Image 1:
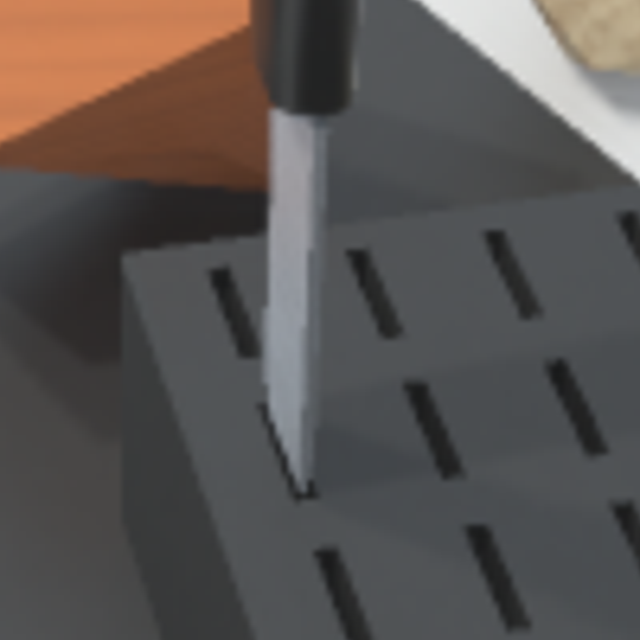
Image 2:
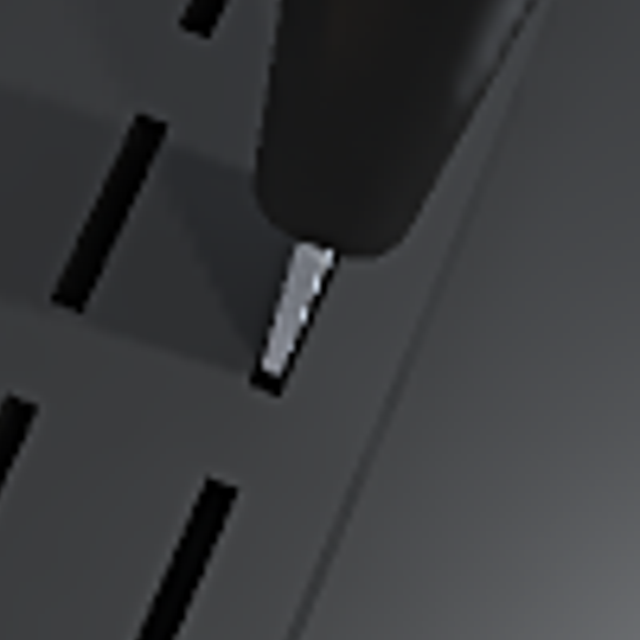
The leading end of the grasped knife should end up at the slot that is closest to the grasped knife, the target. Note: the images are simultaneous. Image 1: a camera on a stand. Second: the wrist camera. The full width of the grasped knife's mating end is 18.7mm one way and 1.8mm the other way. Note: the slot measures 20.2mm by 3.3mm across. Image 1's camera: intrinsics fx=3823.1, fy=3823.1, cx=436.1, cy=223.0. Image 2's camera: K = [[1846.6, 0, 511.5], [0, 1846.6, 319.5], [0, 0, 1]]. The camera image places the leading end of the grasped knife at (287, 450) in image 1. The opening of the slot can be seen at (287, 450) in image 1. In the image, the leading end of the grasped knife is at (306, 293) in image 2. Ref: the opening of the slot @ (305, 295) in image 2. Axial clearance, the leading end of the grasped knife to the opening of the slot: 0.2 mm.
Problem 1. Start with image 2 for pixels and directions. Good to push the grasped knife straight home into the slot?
Yes. It's lined up and straight, so guide it straight in.
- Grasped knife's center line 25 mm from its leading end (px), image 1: (293, 301)
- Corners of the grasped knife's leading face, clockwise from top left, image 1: (269, 410), (275, 409), (307, 491), (300, 492)
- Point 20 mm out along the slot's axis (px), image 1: (291, 332)
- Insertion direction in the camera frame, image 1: [-0.05, 0.79, 0.61]
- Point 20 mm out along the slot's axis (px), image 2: (320, 252)
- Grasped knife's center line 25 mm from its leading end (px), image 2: (325, 237)
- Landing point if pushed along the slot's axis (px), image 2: (305, 293)
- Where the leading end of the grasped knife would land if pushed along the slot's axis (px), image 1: (287, 451)
